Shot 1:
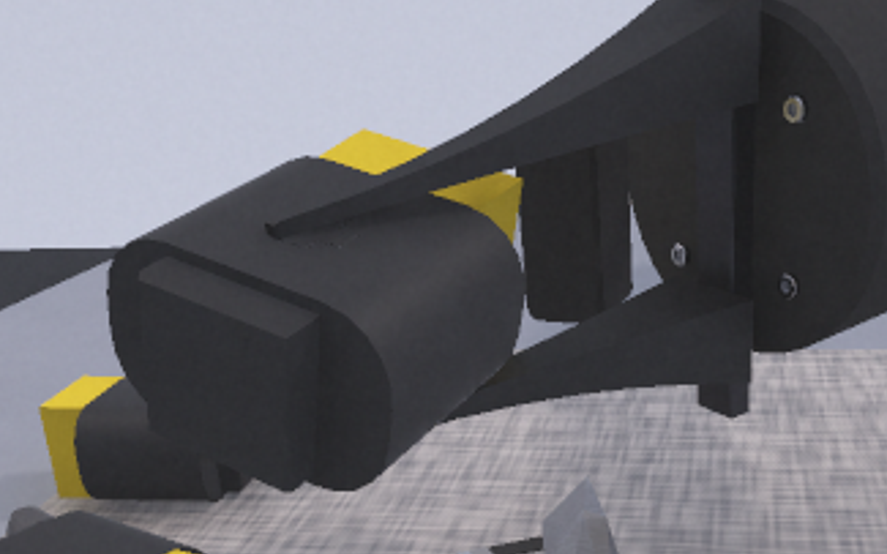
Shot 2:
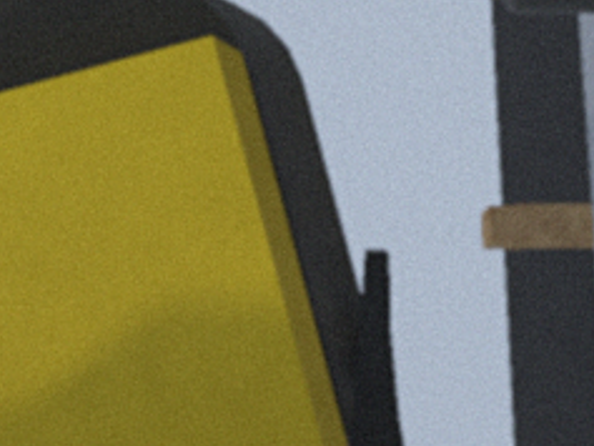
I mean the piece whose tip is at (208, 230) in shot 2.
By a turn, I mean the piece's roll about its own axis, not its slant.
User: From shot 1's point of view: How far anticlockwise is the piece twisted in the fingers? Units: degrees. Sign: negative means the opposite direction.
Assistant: -15
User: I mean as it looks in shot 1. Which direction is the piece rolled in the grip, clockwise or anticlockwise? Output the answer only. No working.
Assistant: Clockwise
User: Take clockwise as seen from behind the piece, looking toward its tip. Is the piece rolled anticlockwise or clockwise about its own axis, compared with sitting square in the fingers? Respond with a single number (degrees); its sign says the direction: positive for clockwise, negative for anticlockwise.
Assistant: -15
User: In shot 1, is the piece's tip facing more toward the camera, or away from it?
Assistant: Toward
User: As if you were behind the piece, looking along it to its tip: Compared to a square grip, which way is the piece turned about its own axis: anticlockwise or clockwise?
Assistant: Anticlockwise
